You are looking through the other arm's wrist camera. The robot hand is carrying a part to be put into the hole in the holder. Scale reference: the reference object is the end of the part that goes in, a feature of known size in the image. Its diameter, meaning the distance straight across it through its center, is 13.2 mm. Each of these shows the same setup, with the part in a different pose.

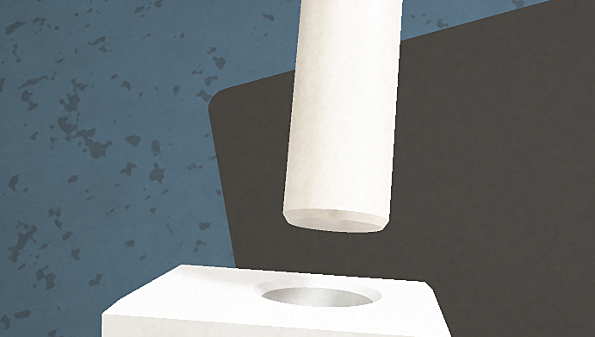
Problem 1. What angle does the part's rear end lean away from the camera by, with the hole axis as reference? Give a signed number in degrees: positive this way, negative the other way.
14
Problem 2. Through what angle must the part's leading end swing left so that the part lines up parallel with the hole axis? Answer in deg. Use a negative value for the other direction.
-1
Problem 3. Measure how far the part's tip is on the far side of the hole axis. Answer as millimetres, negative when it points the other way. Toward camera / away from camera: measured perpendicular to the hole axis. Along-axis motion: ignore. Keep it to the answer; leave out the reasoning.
1

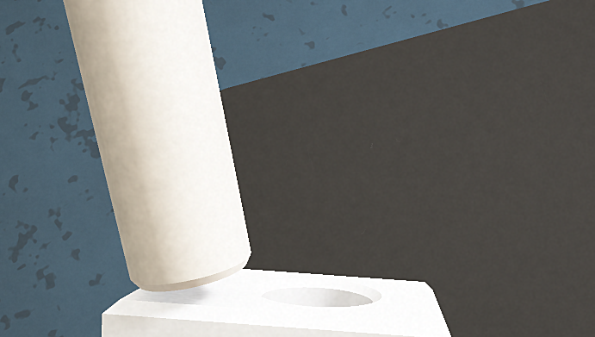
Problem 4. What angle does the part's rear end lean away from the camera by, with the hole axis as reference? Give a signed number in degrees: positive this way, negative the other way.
-6
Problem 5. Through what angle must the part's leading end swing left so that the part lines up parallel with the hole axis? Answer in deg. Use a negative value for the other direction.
13
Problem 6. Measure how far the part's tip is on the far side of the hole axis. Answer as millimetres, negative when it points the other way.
-5

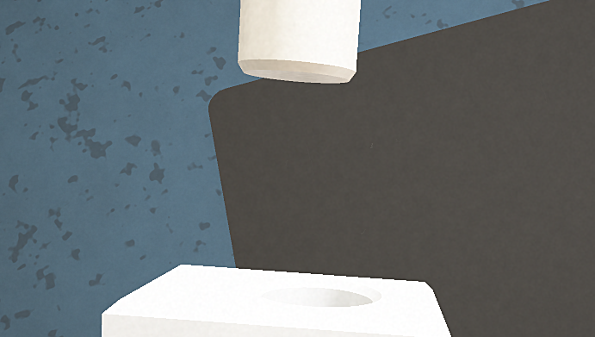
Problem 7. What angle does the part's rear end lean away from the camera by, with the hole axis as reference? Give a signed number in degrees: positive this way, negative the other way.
-1
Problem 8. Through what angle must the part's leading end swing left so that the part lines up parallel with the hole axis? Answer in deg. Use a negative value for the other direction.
0
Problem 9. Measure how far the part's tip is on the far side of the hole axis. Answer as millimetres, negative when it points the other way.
-4

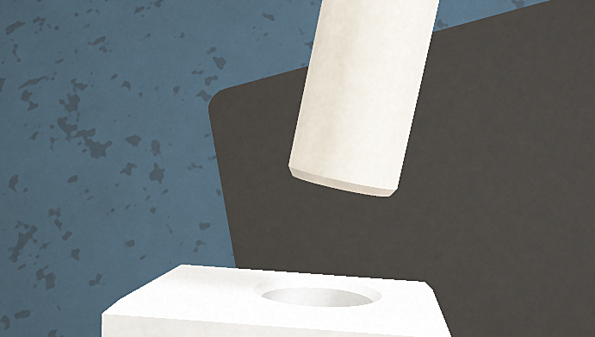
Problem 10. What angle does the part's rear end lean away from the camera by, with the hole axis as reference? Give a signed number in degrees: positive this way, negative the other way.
-2
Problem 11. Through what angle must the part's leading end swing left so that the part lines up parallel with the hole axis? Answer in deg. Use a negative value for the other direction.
-8
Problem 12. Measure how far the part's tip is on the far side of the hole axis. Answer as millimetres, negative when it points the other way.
-1

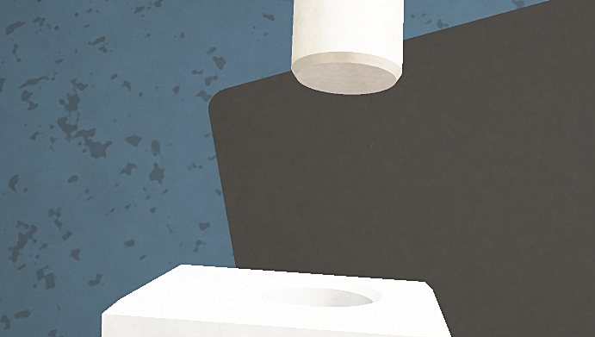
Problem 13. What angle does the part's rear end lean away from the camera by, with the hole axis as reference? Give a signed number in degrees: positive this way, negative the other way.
12
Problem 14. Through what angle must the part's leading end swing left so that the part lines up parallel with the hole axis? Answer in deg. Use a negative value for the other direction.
2
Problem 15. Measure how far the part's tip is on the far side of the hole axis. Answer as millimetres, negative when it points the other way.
0

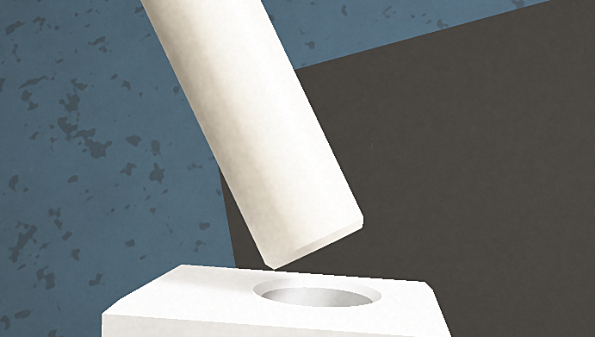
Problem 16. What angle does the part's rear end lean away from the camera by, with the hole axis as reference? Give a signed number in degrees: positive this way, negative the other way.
8
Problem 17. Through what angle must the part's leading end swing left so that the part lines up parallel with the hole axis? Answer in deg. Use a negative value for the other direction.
29
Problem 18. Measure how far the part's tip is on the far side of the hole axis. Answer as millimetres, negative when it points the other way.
0

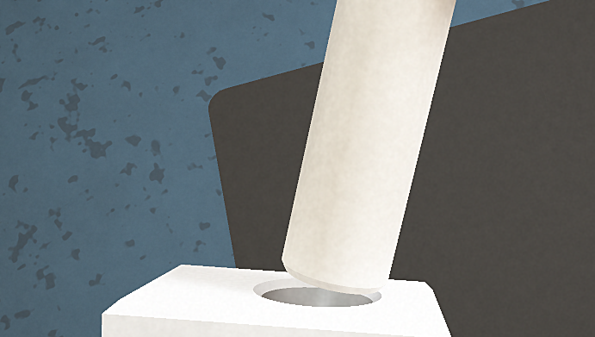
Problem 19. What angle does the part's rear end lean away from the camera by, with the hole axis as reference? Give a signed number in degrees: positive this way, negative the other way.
-5
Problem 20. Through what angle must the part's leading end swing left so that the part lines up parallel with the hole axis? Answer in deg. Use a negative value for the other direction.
-9
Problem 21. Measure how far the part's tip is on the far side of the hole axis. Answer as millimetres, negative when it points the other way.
0

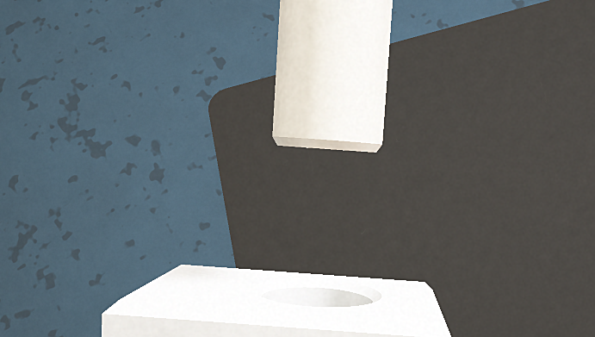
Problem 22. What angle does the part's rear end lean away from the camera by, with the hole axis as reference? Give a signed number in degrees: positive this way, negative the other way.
0
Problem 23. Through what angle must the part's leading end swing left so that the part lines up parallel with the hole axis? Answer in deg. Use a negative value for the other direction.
0
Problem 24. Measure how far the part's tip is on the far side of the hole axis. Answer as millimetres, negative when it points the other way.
0
